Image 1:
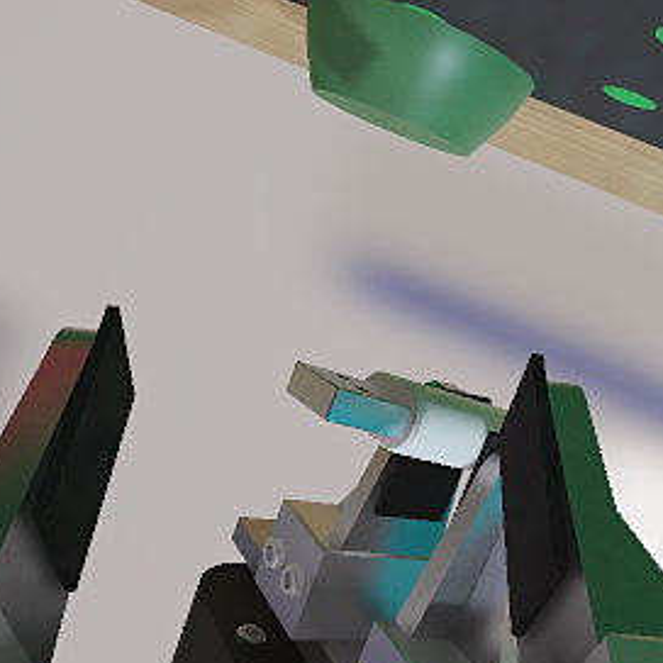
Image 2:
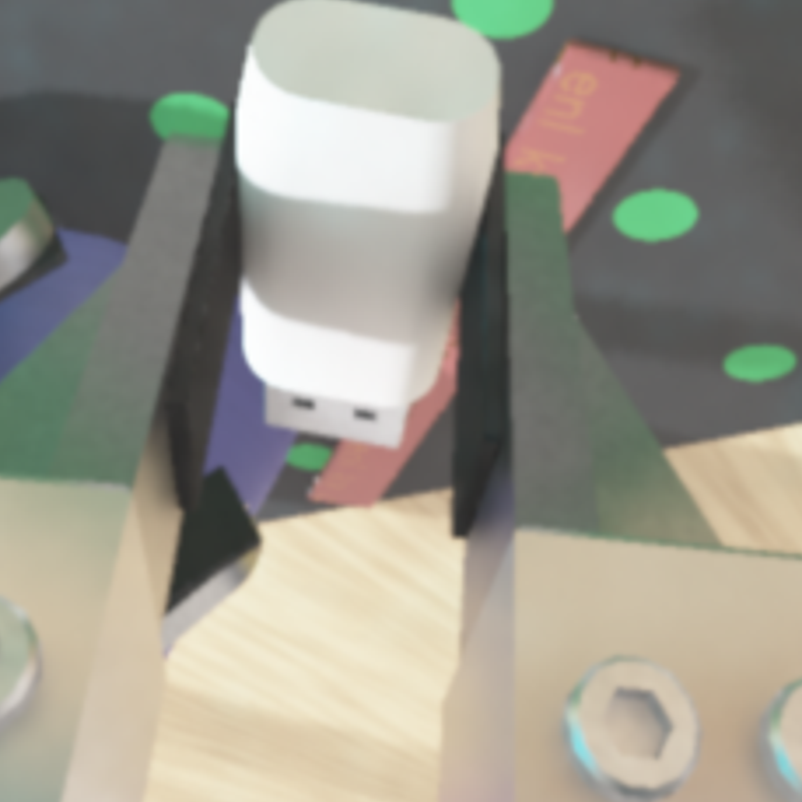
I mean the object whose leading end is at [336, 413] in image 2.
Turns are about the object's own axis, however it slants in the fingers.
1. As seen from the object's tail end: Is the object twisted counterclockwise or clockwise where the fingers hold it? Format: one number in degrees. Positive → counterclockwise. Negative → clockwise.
-5
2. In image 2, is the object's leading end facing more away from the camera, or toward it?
away
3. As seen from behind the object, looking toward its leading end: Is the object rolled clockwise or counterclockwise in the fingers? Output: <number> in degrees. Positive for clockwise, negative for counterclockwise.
5
